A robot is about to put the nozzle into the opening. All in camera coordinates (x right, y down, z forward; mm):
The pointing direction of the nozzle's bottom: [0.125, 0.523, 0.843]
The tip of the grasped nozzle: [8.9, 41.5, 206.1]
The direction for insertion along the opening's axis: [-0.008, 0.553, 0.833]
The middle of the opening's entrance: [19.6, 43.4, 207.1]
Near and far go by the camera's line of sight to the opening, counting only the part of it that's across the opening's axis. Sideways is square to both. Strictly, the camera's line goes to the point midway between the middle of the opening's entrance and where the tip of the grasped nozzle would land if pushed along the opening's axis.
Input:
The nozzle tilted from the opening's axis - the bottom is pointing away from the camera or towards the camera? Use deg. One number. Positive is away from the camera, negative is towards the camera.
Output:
3

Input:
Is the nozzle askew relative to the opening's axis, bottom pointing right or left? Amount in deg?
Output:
right, 7°

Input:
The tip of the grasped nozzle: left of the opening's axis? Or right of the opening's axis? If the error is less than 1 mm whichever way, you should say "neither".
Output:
left
